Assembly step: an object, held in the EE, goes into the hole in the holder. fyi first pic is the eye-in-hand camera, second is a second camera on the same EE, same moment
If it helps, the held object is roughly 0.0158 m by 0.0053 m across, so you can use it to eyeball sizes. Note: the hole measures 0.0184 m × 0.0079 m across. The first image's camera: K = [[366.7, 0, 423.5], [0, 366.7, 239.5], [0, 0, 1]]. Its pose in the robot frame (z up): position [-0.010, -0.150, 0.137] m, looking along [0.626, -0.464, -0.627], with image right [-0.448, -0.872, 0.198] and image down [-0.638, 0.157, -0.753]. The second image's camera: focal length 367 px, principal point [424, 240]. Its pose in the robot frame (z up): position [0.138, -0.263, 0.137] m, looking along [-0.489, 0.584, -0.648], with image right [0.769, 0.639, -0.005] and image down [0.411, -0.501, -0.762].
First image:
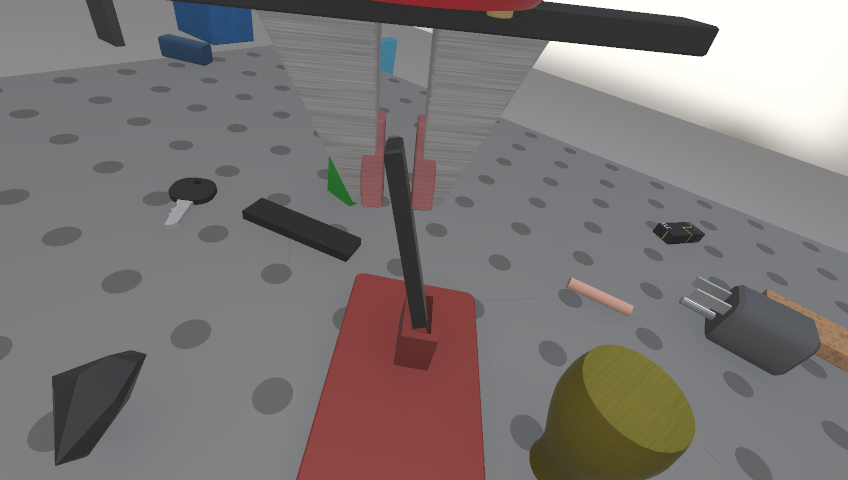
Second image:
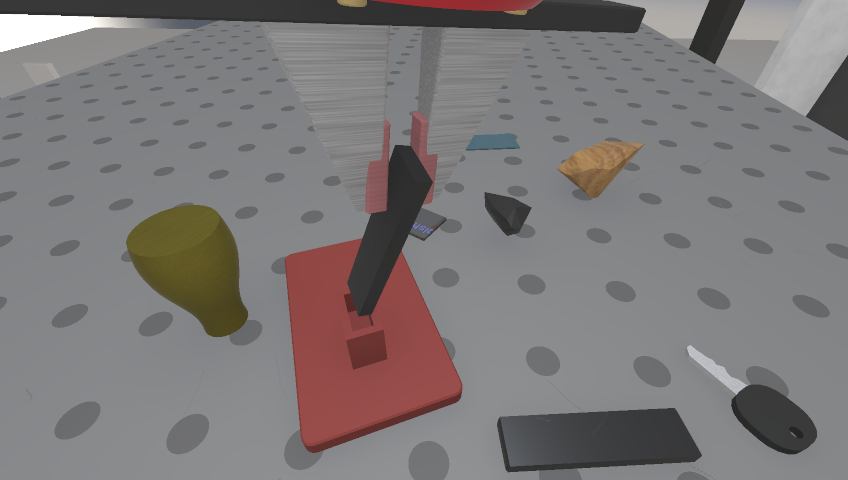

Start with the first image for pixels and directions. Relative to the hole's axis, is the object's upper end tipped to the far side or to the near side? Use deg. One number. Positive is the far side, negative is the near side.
6.7

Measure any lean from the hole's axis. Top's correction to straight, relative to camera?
6.7° toward the camera.

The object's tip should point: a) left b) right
a

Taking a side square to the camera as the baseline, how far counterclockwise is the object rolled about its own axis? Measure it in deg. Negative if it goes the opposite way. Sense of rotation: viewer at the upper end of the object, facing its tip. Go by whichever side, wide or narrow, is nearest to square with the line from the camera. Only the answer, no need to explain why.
-4.6

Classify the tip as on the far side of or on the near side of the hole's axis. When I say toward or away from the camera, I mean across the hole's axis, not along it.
Near side

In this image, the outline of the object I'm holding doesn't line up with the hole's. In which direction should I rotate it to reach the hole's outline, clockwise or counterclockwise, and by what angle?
Clockwise, 5.0°.
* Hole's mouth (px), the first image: [422, 312]
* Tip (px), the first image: [419, 315]
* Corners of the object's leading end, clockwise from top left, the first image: [414, 303], [424, 302], [425, 327], [414, 329]
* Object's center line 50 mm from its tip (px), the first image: [400, 191]
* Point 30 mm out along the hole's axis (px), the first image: [439, 256]
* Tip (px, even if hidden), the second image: [358, 299]
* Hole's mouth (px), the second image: [358, 309]
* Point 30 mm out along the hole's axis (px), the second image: [347, 251]
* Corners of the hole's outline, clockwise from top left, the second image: [343, 294], [363, 289], [373, 325], [352, 331]
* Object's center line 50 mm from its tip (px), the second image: [397, 201]
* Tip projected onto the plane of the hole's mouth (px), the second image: [359, 302]
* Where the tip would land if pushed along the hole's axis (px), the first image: [418, 318]

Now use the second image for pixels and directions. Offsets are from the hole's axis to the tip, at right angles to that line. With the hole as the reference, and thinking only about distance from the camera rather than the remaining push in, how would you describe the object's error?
Further from the camera than the target
